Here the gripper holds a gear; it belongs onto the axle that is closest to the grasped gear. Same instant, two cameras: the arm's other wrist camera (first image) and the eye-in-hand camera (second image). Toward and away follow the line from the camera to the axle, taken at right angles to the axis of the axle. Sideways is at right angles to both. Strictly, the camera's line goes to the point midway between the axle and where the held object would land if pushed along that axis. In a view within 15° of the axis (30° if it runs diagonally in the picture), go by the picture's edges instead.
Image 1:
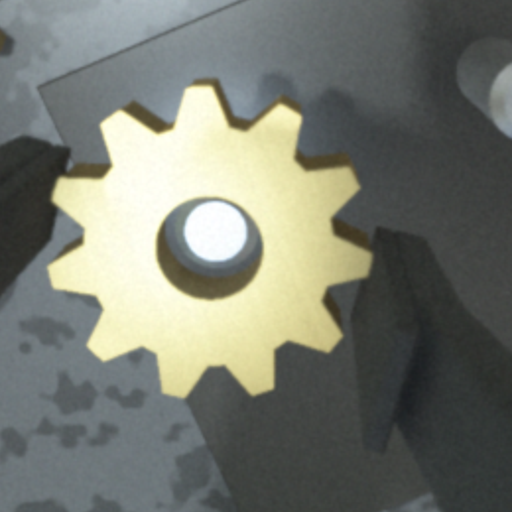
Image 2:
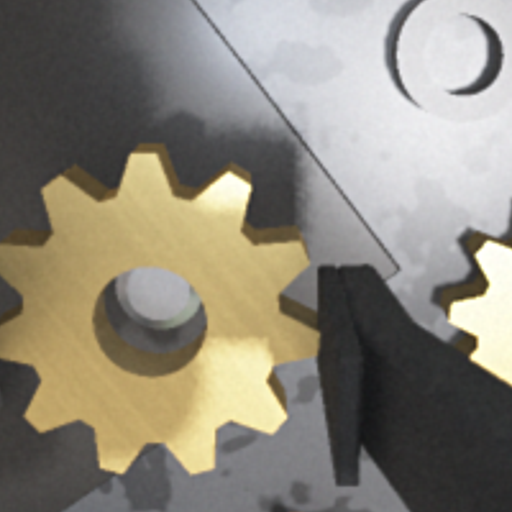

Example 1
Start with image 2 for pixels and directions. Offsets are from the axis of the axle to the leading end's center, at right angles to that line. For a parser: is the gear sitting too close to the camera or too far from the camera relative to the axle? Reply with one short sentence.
It is too far from the camera.
